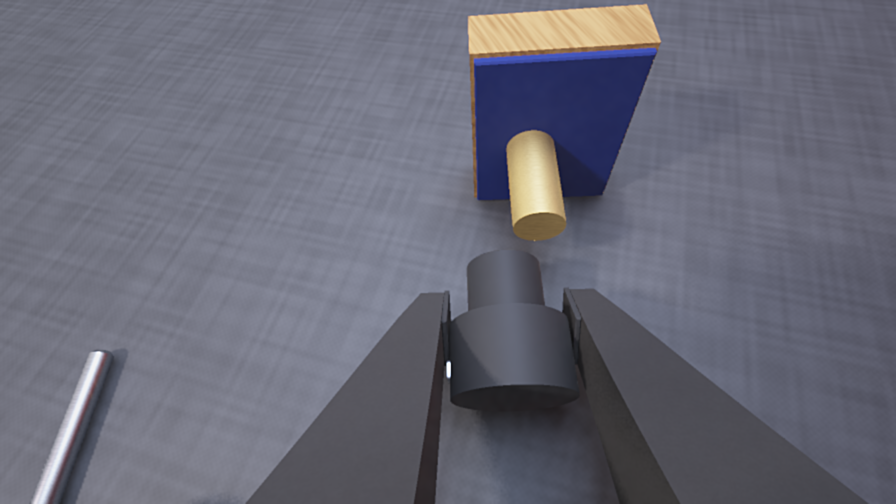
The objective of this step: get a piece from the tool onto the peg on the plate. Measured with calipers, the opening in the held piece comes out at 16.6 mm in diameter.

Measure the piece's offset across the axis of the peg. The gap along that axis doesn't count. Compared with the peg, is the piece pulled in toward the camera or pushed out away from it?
Pushed out
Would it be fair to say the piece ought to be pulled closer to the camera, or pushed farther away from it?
pulled
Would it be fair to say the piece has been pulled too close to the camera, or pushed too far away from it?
pushed
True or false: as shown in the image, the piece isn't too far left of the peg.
False
